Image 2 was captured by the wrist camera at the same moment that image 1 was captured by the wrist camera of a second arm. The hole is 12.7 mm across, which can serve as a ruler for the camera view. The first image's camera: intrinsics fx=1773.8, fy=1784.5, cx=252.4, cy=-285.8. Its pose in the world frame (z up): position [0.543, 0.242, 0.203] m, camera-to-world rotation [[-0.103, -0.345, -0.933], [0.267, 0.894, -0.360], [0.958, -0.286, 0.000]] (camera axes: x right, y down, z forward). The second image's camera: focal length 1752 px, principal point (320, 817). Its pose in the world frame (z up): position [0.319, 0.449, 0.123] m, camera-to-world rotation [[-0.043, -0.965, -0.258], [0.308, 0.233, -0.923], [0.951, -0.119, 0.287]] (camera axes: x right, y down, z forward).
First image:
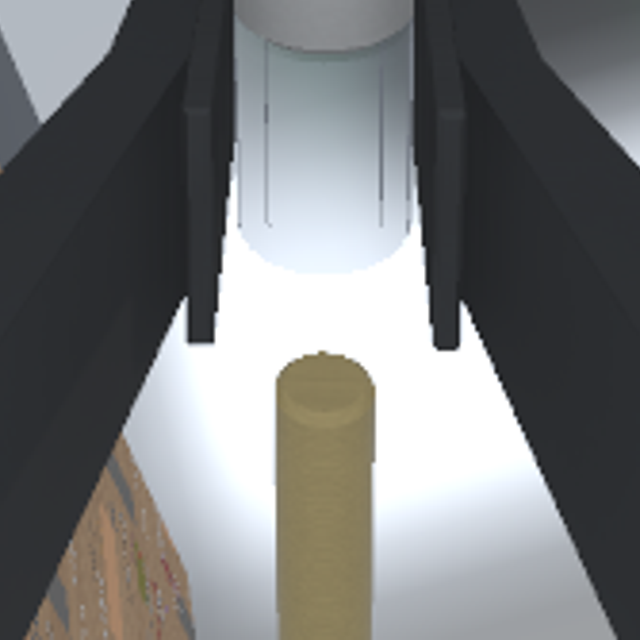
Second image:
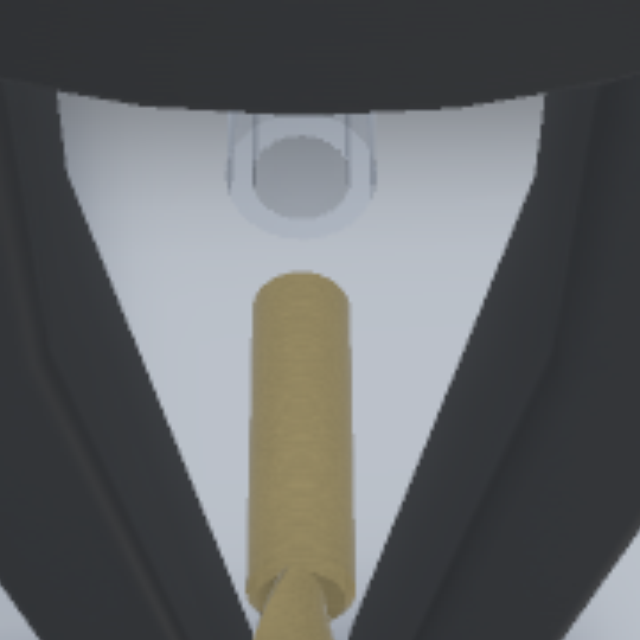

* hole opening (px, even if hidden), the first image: (324, 216)
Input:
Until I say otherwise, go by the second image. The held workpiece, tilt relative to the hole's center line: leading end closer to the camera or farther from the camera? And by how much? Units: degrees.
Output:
0°
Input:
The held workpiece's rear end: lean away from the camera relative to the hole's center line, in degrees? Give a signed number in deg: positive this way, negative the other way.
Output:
0
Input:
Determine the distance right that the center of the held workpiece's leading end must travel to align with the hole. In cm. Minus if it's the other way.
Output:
0.00
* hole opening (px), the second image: (301, 178)
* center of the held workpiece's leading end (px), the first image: (324, 380)
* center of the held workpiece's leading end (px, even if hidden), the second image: (301, 304)
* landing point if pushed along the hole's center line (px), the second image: (301, 178)
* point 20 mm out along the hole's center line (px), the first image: (324, 358)
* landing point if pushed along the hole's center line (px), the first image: (324, 216)
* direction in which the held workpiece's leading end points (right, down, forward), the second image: [-0.01, -0.85, 0.53]
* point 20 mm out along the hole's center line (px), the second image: (301, 285)
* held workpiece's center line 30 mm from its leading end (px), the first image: (324, 572)
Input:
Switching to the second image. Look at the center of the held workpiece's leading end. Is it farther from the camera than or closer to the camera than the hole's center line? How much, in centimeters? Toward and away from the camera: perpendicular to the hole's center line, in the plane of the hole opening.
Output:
0.00 cm
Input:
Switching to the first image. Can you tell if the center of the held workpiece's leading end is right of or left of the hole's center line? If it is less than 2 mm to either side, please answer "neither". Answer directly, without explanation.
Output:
neither
